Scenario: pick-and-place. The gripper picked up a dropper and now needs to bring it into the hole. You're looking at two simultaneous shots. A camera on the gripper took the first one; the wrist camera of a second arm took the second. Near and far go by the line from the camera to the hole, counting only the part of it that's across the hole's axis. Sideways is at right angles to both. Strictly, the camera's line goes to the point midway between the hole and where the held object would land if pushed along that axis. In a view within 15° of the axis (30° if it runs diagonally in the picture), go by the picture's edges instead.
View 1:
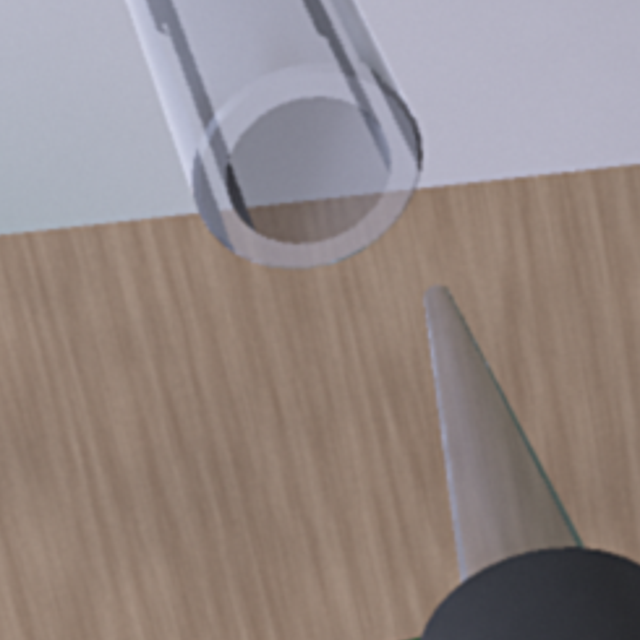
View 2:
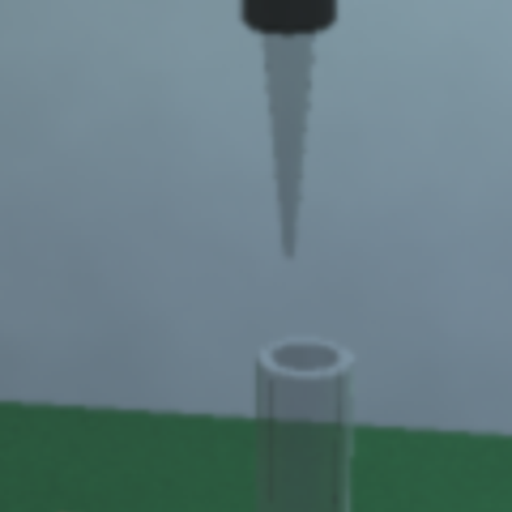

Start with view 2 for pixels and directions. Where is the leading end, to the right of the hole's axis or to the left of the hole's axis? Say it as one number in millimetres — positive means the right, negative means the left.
-2.5
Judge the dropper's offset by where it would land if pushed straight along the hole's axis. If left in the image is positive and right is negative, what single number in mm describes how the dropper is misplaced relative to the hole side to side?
+2.5 mm
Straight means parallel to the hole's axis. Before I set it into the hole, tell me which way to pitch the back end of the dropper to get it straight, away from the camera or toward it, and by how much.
Toward the camera by 4°
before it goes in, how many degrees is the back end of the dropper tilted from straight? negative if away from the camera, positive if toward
-4°
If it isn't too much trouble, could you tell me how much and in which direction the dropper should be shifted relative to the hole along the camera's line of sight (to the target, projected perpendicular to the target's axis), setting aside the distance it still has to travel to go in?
3.4 mm away from the camera
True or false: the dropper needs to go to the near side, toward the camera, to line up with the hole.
False
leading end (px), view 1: (437, 295)
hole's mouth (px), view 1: (308, 171)
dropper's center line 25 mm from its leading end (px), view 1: (521, 561)
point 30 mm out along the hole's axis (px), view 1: (414, 424)
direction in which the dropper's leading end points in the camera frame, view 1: [0.03, -0.58, 0.81]
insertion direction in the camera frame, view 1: [-0.01, -0.54, 0.84]
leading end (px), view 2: (289, 257)
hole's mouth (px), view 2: (305, 356)
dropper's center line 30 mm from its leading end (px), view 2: (288, 35)
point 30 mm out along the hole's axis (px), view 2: (309, 152)
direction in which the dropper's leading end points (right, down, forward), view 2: [0.01, 0.87, 0.49]
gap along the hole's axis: 16.2 mm
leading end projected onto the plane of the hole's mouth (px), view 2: (287, 366)
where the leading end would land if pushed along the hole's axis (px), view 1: (377, 168)
